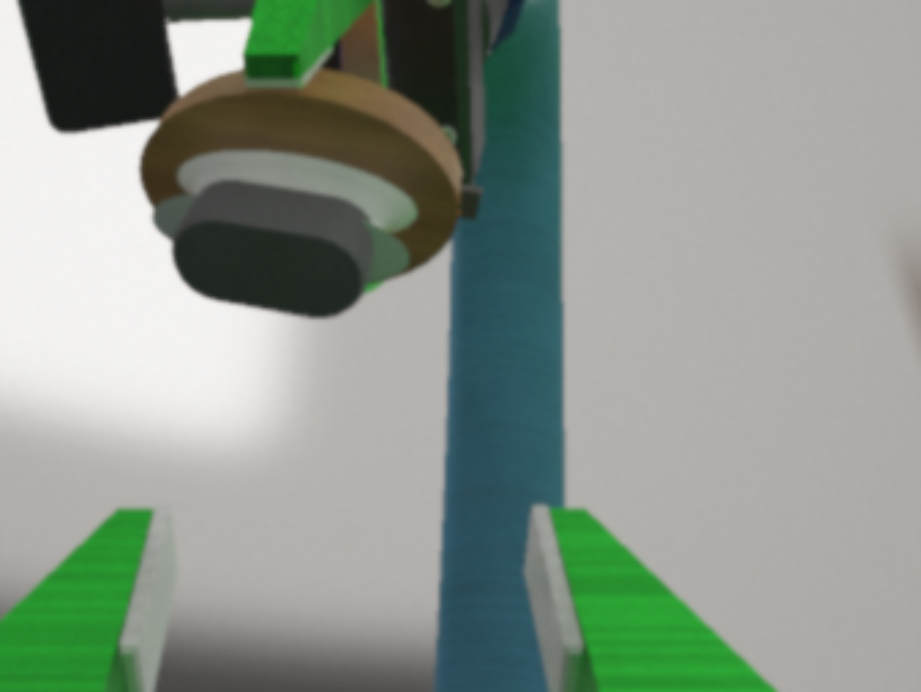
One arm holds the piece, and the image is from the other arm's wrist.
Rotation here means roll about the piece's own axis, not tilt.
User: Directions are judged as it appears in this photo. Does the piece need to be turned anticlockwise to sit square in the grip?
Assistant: yes

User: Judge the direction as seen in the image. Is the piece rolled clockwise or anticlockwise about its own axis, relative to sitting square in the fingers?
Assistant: clockwise

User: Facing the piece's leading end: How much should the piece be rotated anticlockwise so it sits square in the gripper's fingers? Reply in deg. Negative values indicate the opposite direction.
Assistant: 11.6

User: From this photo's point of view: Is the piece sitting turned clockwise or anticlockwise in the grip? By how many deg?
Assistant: 11.6° clockwise
